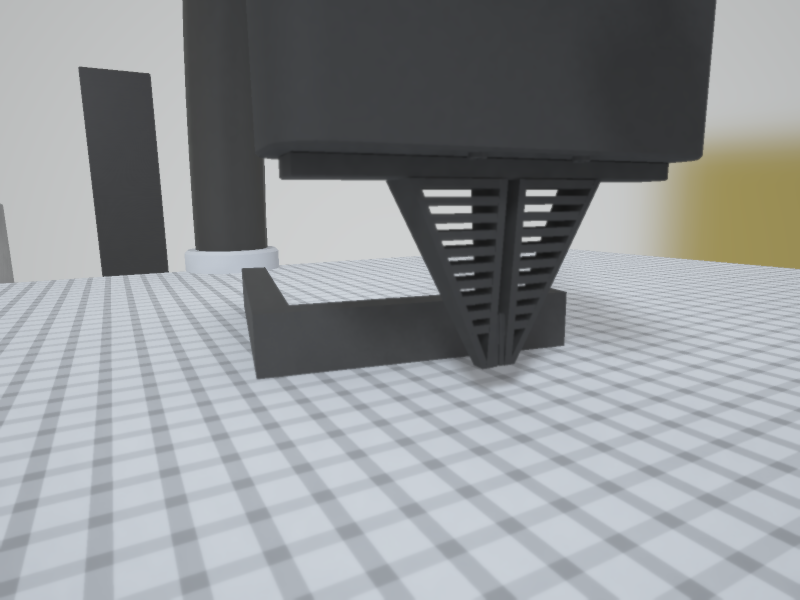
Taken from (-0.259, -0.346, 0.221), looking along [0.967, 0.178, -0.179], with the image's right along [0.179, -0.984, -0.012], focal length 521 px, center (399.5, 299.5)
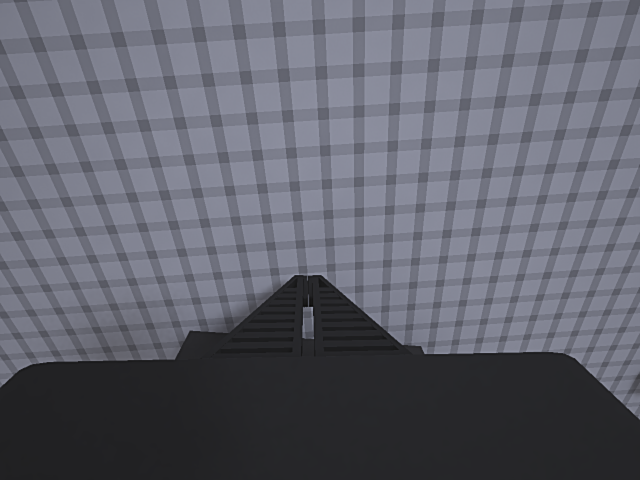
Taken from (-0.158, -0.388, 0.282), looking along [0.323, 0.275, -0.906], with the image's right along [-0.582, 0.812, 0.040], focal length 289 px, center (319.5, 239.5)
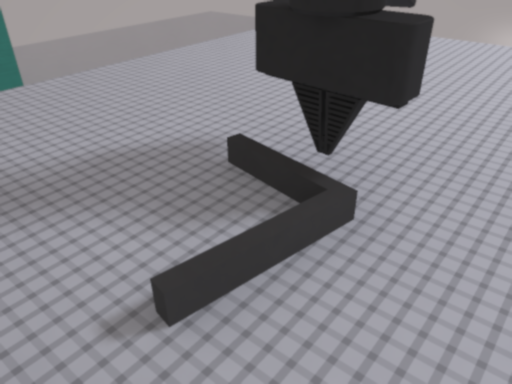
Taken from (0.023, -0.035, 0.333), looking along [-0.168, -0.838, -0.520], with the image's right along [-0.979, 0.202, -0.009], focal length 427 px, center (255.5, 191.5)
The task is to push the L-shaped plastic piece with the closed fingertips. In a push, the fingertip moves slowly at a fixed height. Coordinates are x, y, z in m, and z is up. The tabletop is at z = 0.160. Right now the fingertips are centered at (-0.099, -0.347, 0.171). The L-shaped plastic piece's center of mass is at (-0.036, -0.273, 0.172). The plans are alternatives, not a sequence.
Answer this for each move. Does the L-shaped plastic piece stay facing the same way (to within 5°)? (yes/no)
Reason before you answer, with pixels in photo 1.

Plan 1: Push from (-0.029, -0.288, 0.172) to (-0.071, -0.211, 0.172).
Center of mass: (329, 315)
Path: (364, 313) to (160, 329)
Looking along the push, its line passes 0.001 m left of the center of mass.
That leaves almost no lever to turn it.
Answer: yes

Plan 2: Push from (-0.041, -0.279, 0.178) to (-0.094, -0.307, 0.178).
Center of mass: (329, 315)
Path: (338, 303) to (374, 335)
Looking along the push, its line passes 0.003 m left of the center of mass.
That leaves almost no lever to turn it.
Answer: yes
